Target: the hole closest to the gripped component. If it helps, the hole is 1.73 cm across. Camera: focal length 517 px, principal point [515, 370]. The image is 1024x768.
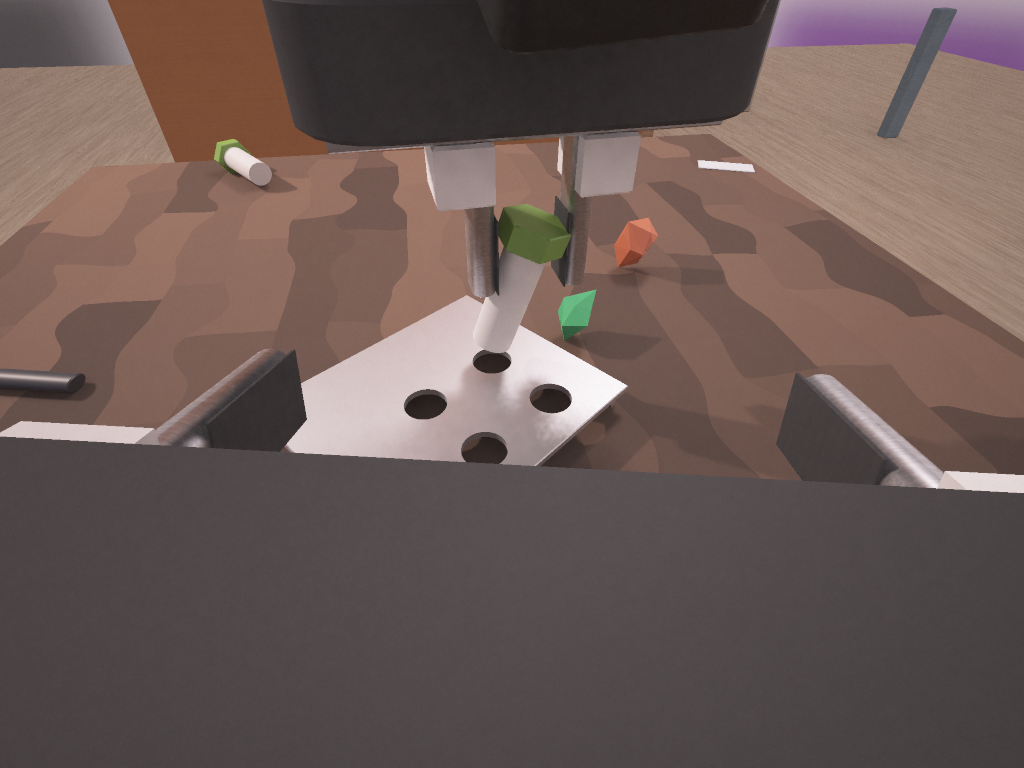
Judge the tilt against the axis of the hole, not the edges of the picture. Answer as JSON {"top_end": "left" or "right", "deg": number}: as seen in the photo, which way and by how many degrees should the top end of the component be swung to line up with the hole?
{"top_end": "left", "deg": 18}
